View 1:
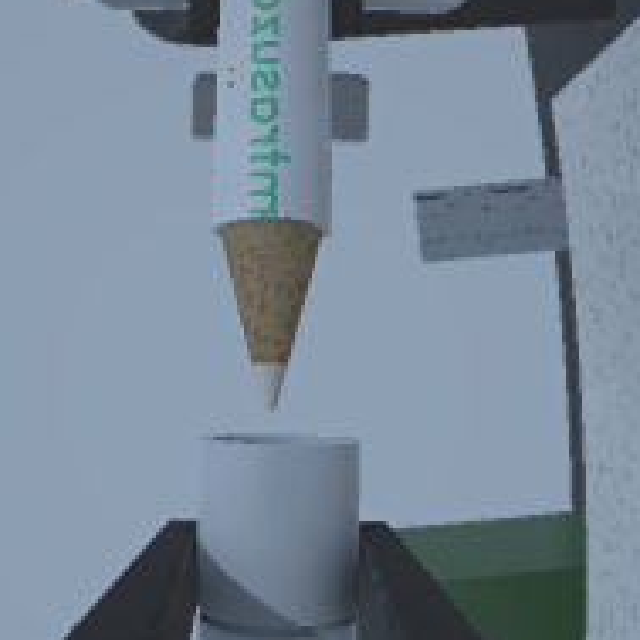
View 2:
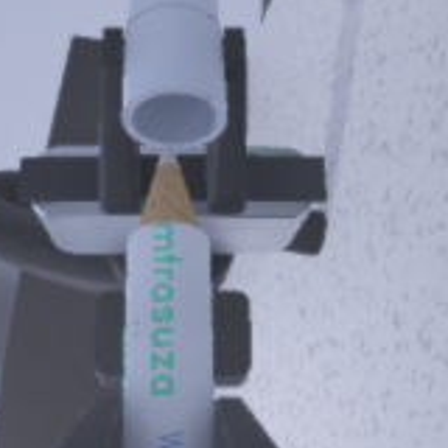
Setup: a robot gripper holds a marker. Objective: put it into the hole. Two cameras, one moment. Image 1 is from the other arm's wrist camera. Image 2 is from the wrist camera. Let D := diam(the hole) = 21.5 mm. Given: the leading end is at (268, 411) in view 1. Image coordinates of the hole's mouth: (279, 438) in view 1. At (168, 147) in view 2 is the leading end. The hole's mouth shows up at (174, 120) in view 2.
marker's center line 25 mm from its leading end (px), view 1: (271, 250)
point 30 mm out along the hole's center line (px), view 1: (281, 251)
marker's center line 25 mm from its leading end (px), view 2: (168, 232)
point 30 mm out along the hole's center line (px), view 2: (175, 226)
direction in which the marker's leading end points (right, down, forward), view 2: [0.02, -0.89, 0.45]
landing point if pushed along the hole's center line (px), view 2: (167, 132)
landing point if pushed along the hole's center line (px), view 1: (268, 441)

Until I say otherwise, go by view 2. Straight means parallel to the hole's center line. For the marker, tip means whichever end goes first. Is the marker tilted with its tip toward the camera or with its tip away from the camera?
It's tilted 4° with its tip away from the camera.

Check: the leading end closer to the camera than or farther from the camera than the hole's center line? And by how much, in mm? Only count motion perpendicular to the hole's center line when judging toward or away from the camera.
5.3 mm farther

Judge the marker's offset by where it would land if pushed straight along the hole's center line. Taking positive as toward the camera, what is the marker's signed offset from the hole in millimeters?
-5.3 mm
